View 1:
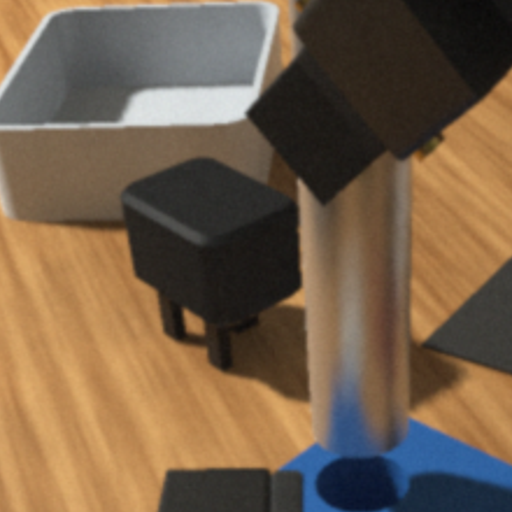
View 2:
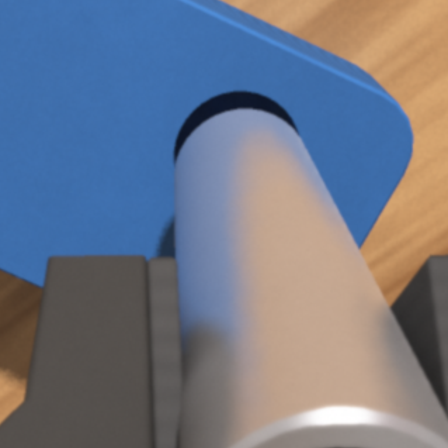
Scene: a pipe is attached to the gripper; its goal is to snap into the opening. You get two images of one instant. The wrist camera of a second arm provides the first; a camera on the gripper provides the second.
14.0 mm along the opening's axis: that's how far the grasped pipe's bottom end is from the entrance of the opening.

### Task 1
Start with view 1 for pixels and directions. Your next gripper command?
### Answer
It's lined up and straight, so slide it straight in.
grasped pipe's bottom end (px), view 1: (360, 428)
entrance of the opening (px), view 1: (361, 482)
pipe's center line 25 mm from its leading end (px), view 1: (358, 316)
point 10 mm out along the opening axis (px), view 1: (361, 444)
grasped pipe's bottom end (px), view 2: (241, 177)
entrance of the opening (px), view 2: (236, 155)
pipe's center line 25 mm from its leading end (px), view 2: (254, 228)
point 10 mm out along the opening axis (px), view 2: (240, 171)
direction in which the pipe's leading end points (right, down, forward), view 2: [0.10, -0.43, 0.90]
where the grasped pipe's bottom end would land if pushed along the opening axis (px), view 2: (236, 155)
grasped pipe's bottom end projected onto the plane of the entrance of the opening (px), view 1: (361, 482)
